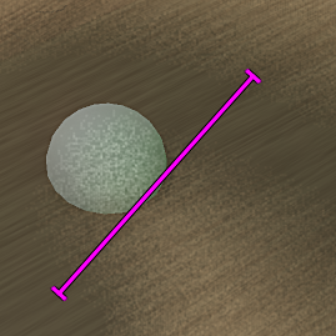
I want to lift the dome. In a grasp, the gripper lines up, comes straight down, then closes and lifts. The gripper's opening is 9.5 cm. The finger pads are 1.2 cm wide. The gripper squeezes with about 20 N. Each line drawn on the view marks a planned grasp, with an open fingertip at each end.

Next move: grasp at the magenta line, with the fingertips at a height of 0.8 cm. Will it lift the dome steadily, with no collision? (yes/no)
no
